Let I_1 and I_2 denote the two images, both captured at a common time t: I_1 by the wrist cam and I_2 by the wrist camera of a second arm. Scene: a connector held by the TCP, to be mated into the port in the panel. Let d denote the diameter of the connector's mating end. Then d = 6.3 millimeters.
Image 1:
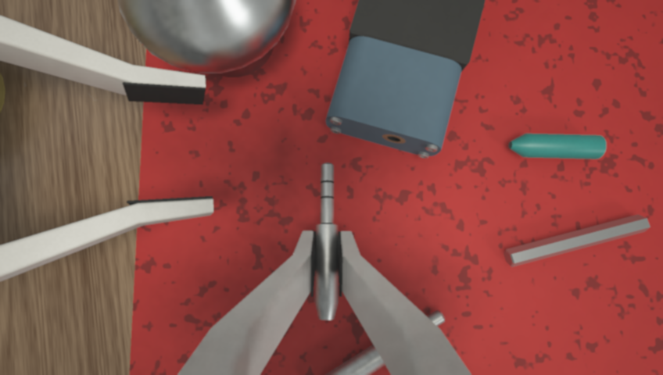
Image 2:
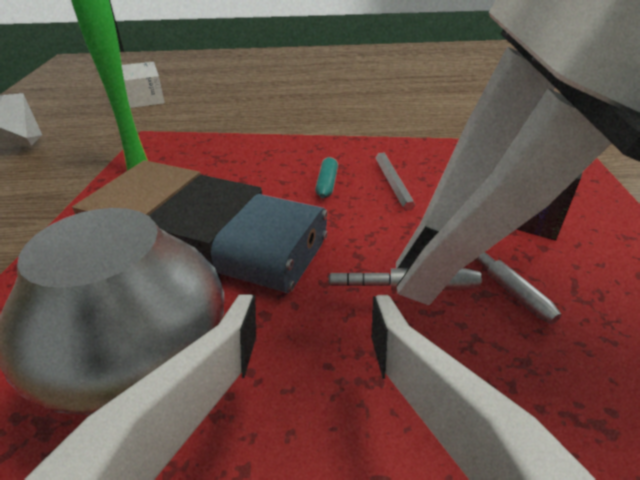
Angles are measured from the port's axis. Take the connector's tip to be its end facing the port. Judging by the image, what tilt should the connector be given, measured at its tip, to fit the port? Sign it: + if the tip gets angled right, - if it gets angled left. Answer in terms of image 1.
16°

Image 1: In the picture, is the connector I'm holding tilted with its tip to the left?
Yes

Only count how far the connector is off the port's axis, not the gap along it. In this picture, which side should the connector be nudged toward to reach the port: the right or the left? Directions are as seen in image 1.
It should be nudged toward the right.

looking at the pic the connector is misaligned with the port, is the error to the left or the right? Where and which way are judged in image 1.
to the left

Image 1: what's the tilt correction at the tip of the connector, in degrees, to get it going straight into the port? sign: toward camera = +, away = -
+5°

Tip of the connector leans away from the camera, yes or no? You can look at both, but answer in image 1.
Yes

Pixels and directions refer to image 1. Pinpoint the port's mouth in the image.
[393, 138]

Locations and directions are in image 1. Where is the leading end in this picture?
[327, 163]

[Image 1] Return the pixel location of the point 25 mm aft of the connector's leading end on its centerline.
[327, 214]

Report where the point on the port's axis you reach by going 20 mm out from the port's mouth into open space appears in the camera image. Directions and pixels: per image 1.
[383, 177]

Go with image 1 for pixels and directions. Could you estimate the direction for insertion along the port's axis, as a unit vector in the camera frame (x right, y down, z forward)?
[0.28, -0.95, 0.13]

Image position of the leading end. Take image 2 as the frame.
[329, 279]

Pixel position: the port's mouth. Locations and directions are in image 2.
[311, 238]

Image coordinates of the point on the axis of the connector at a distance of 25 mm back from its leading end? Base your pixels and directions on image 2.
[380, 279]

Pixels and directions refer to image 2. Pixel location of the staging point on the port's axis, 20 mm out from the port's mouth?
[345, 246]

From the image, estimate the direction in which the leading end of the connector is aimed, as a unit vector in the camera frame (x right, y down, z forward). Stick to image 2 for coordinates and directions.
[-0.99, 0.02, 0.14]

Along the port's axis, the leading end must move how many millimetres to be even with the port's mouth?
21.2 mm

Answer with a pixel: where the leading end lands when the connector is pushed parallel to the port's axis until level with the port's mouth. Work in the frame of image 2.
[290, 269]

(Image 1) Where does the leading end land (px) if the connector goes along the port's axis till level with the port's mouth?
[339, 123]
